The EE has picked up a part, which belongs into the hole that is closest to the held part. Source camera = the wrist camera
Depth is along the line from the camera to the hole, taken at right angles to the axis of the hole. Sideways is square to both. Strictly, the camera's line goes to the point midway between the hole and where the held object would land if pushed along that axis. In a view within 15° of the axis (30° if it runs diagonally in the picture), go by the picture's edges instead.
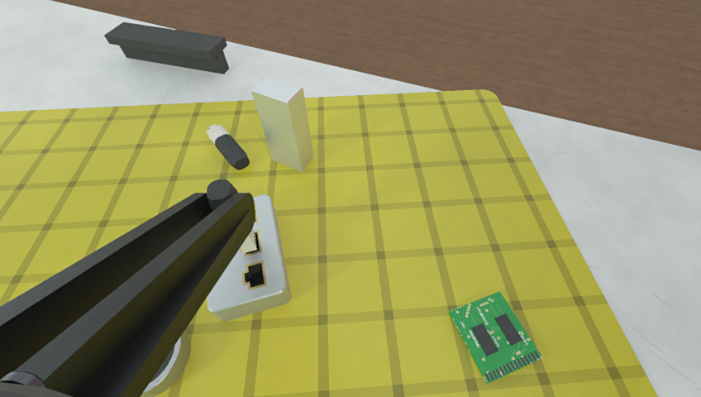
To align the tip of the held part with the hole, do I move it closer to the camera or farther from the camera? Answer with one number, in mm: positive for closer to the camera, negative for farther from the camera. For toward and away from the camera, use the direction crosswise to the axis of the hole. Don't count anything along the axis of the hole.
-3
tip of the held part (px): (249, 242)
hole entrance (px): (252, 242)
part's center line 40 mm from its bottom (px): (222, 196)
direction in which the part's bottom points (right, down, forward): [0.02, 0.60, 0.80]
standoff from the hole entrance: 7 mm
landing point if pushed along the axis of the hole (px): (252, 247)
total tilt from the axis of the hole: 1°
